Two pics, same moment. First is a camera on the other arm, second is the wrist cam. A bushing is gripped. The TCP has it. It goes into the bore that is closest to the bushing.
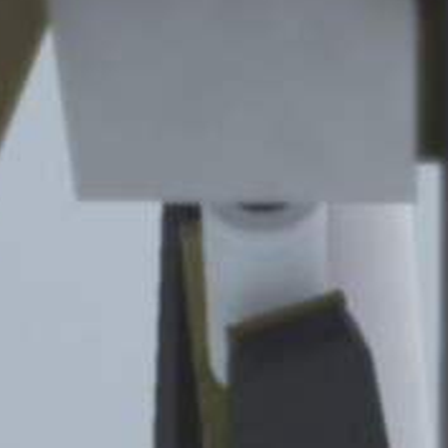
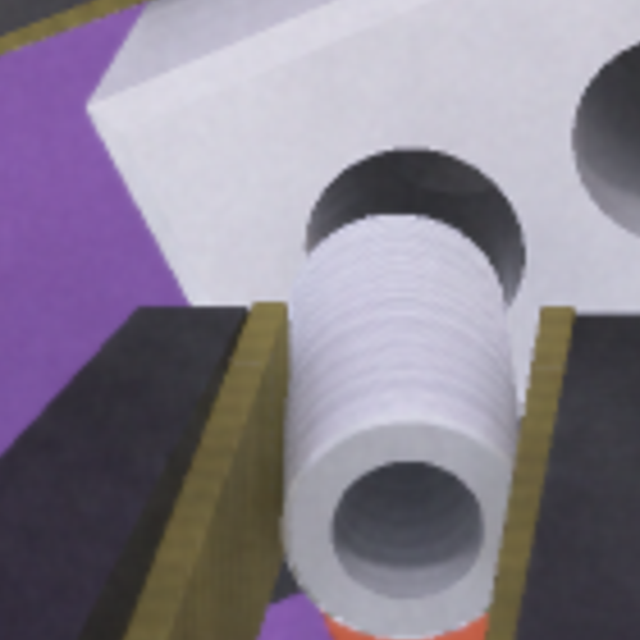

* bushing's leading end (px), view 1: (263, 182)
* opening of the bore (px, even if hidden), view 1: (260, 107)
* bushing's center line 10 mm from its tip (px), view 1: (265, 265)
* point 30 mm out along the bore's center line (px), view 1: (280, 386)
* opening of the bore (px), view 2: (415, 252)
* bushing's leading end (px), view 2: (396, 316)
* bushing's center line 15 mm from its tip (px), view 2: (404, 458)
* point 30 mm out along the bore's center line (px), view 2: (336, 540)
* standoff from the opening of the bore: 0.7 cm
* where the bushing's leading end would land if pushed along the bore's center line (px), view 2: (413, 256)
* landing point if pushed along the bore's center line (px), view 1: (258, 109)
